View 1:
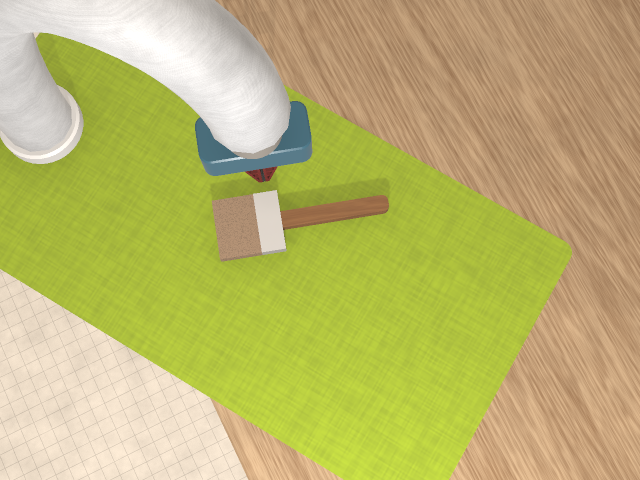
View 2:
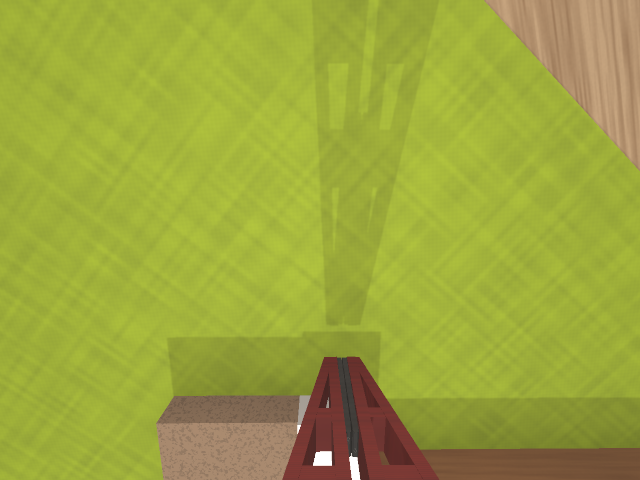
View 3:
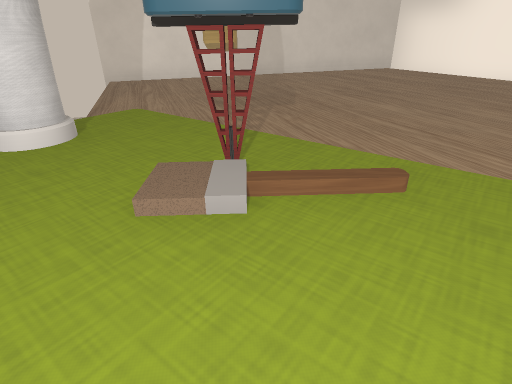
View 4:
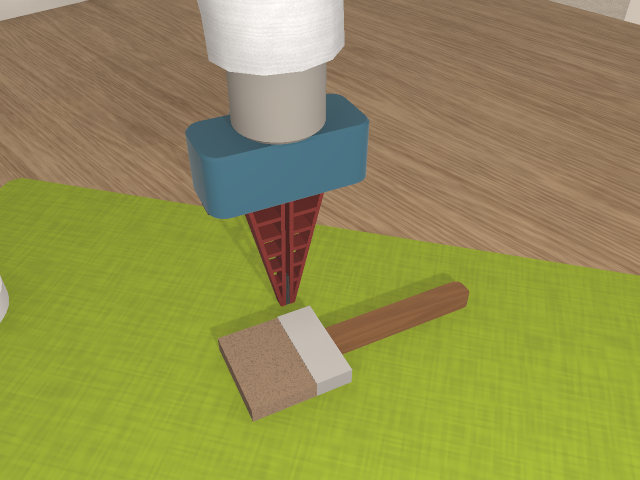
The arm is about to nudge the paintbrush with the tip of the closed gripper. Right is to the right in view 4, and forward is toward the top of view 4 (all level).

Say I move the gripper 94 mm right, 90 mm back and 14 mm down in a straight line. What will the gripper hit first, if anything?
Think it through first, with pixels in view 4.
Path of the gripper's tip: [286, 301] to [424, 415]
Height above the table: 7 mm to -7 mm
After 15 mm, a finger hits the paintbrush at [307, 307].
Answer: The paintbrush
